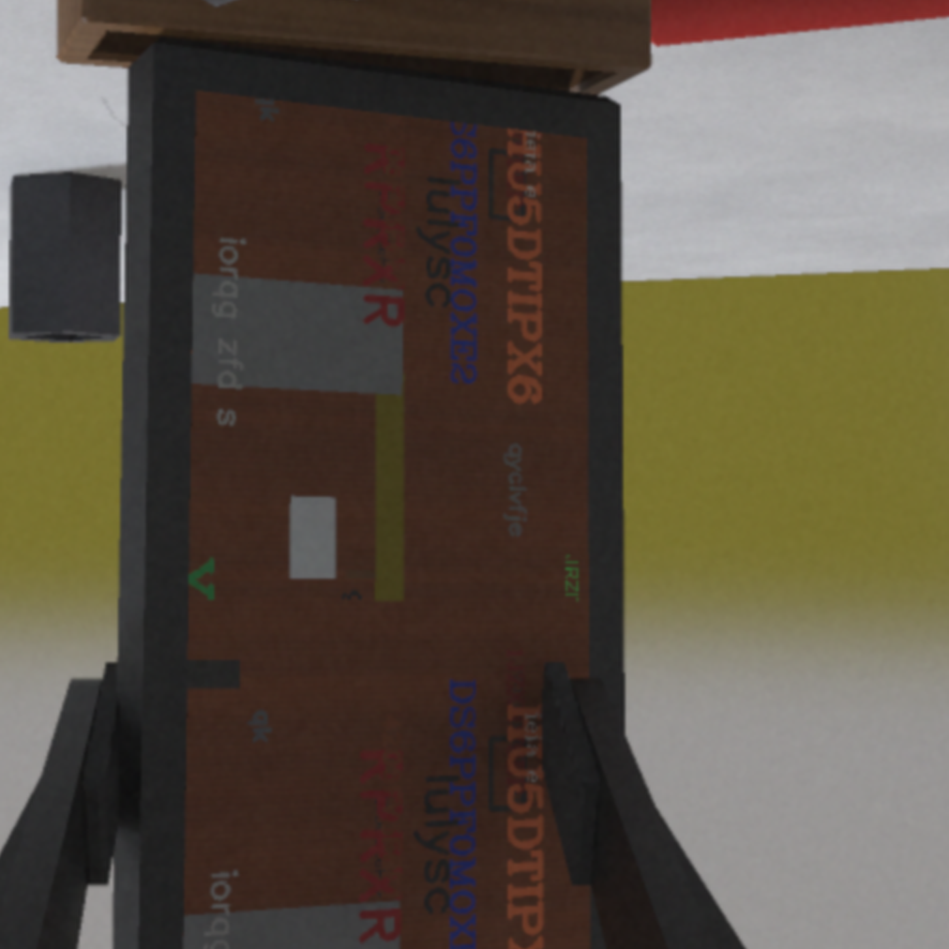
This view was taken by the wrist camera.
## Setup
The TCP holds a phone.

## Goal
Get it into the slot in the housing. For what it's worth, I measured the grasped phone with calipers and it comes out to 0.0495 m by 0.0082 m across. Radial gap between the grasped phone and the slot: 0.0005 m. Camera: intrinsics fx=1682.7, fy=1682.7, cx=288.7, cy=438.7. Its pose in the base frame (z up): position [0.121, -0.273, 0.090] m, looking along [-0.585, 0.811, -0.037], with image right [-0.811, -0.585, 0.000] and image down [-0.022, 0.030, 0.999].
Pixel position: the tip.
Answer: (382, 76)
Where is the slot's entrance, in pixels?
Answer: (356, 66)
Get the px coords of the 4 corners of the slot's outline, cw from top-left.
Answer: (111, 32), (611, 73), (569, 95), (93, 58)
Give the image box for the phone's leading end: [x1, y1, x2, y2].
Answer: [142, 36, 606, 111]
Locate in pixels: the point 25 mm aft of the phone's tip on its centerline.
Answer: (381, 328)
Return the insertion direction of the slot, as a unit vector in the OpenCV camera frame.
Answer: [0.00, -1.00, 0.04]
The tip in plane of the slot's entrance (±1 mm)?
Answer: yes
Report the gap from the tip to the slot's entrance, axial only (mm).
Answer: 1
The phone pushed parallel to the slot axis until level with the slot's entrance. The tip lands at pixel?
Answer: (382, 67)
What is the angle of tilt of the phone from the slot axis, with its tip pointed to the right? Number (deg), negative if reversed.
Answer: 0
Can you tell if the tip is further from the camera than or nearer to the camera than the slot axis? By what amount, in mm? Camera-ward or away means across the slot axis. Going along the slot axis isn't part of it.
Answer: 1 mm further
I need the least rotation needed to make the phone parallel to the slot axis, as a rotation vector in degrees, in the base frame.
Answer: [-2, -2, 0]
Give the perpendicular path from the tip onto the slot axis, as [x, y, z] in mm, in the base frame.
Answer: [2.4, 1.1, 0.0]
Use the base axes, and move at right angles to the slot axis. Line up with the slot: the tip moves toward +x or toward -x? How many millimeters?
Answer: 2 mm +x
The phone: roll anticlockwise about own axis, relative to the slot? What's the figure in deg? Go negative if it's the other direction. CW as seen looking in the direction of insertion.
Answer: -5
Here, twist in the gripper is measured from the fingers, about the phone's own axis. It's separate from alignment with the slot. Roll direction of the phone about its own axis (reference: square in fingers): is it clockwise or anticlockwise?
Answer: clockwise
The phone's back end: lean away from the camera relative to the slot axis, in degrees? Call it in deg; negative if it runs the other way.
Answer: -3
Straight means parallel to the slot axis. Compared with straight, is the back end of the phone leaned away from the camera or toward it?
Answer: Toward the camera
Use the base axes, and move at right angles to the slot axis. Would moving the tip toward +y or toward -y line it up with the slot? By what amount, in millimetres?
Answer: 1 mm +y
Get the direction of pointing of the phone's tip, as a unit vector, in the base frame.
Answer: [-0.03, 0.03, -1.00]
